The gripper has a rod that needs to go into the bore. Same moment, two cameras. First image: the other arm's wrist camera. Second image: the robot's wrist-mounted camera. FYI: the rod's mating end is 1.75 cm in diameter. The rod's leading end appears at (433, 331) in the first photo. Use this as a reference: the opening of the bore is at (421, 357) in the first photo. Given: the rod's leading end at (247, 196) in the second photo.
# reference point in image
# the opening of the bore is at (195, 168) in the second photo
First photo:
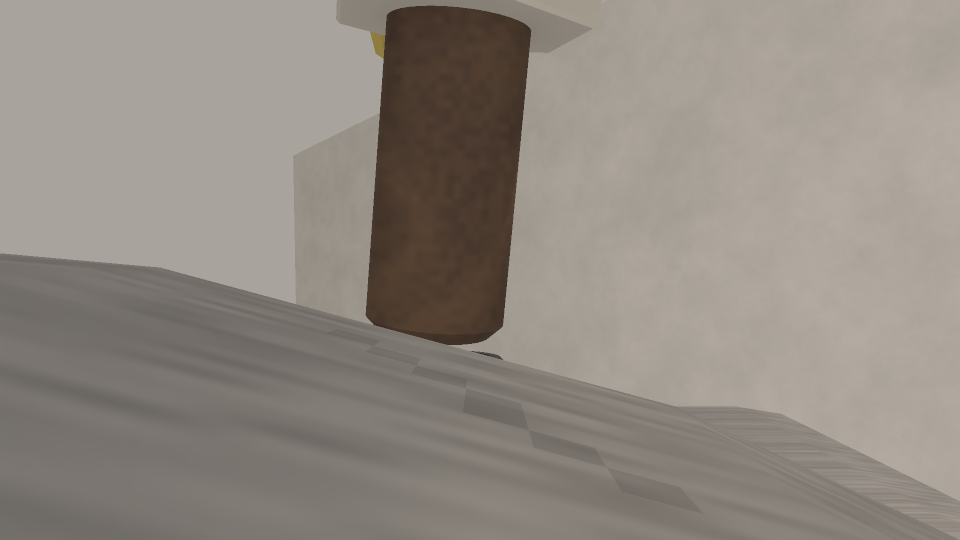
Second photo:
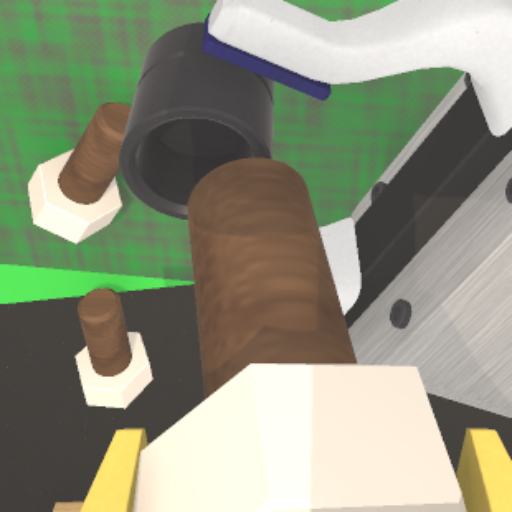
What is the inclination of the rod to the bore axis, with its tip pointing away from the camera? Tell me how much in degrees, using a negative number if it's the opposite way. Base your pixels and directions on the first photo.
9
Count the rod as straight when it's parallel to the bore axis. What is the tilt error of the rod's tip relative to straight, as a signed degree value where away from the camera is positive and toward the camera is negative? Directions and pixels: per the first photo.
+9°
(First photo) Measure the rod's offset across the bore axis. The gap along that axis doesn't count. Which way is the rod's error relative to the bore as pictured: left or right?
Right
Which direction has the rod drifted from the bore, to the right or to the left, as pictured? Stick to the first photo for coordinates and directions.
It has drifted to the right.
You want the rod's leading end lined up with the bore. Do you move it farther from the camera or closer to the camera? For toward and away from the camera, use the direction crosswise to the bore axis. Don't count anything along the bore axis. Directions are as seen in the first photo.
Farther
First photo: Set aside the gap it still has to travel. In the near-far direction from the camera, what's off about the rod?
It's too near the camera.
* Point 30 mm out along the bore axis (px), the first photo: (421, 142)
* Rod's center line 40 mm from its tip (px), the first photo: (460, 6)
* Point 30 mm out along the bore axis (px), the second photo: (170, 347)
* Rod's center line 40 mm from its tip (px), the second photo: (298, 472)
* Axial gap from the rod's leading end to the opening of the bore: 4 mm
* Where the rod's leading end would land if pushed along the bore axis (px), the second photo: (248, 176)
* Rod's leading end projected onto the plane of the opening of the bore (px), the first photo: (433, 363)
